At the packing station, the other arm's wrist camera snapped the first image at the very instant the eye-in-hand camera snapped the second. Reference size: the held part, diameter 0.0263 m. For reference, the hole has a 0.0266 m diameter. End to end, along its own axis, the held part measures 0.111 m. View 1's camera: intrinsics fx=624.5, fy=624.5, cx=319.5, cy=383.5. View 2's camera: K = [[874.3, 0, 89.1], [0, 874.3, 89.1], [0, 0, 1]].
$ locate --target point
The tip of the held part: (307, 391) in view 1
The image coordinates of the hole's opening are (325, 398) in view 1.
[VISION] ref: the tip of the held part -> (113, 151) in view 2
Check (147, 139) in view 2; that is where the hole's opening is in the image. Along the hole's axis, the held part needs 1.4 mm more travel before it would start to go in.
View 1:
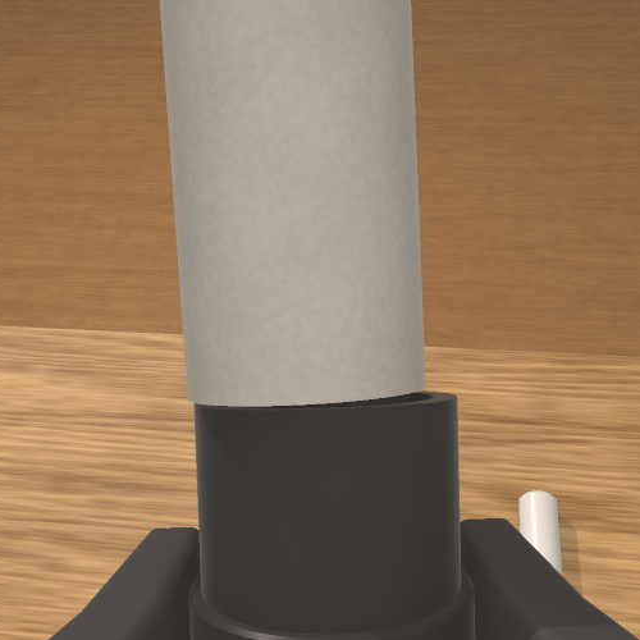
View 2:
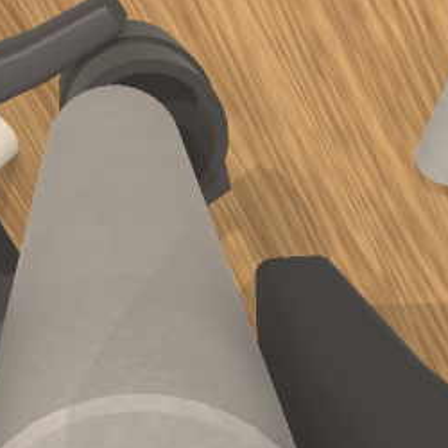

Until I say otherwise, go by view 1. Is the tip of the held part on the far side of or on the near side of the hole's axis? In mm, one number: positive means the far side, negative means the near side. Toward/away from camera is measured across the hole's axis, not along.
-7
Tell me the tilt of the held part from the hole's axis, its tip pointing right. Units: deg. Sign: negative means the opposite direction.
1
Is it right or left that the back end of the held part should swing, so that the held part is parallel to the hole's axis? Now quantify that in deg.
1° right
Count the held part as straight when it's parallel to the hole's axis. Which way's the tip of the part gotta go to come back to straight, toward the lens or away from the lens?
Toward
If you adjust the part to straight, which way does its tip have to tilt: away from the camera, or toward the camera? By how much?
Toward the camera, 2 degrees
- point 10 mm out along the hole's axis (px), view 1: (322, 316)
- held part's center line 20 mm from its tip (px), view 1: (297, 209)
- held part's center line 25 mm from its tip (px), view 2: (116, 191)
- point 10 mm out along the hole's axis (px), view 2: (153, 152)
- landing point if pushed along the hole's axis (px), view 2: (113, 150)
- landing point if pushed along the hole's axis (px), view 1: (307, 403)
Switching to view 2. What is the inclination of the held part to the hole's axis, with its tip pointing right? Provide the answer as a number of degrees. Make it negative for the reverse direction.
2
